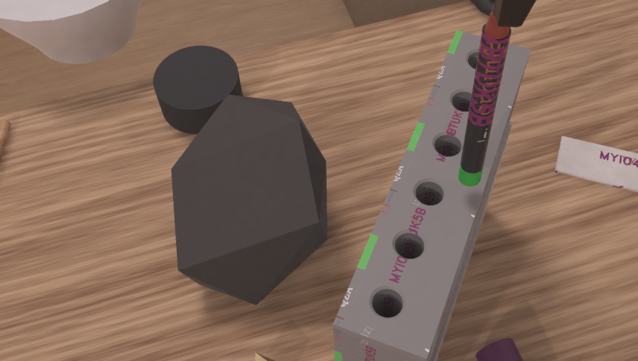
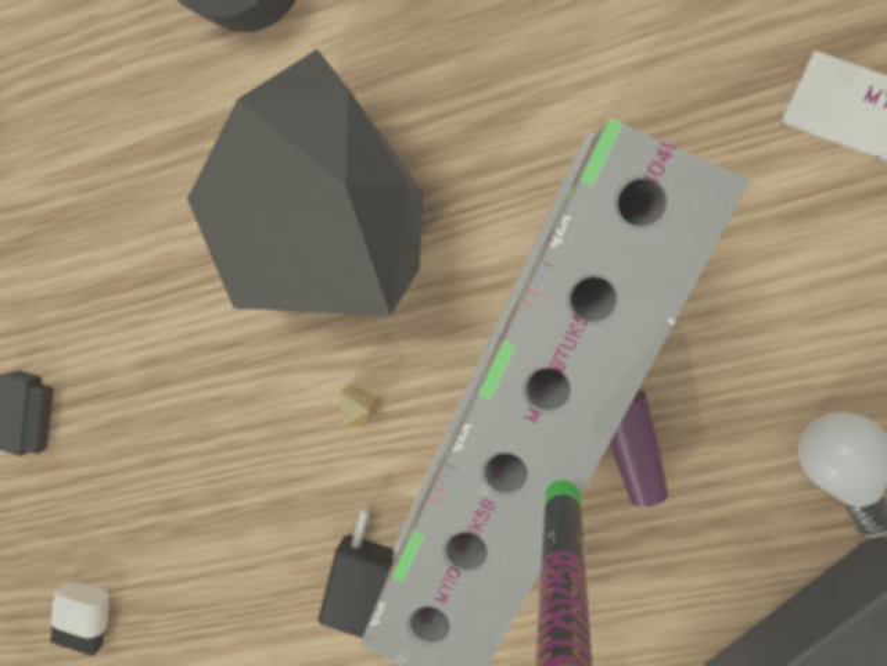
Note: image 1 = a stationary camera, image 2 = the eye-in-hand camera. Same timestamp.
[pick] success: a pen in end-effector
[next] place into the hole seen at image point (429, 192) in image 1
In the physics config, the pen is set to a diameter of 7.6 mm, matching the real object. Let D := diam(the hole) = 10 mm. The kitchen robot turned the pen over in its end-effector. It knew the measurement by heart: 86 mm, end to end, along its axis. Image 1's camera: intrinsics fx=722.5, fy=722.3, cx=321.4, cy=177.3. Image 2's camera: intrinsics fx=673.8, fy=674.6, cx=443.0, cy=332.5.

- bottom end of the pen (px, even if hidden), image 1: (469, 179)
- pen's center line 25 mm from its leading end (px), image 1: (477, 133)
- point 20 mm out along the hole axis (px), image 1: (435, 159)
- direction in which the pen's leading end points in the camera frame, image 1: [0.06, 0.58, 0.81]
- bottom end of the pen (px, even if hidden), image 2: (562, 494)
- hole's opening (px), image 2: (505, 474)
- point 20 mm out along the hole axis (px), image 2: (500, 514)
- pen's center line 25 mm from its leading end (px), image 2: (563, 549)
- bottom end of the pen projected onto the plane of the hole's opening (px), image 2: (561, 479)
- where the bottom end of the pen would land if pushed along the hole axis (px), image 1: (466, 191)
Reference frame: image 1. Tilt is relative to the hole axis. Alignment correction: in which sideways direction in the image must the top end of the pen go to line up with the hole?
Right
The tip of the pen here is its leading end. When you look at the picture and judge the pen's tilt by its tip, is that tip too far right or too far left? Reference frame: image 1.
The tip is too far right.
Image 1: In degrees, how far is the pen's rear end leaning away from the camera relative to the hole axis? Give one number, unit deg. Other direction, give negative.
1
